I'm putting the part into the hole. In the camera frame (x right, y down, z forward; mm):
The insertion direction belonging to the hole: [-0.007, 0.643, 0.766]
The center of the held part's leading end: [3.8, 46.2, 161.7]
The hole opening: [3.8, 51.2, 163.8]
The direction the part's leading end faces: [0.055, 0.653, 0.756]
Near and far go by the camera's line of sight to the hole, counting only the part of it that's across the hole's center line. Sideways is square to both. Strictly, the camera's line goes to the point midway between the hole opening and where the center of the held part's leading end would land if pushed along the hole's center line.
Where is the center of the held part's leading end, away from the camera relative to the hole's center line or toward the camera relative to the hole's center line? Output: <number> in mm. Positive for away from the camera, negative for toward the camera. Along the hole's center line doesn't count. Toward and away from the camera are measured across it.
2.4
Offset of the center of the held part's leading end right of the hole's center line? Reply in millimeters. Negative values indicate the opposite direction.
-0.3
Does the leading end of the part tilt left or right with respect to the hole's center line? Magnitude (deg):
right, 4°
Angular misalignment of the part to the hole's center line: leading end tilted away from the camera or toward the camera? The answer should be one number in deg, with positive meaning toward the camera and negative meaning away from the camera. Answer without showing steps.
1
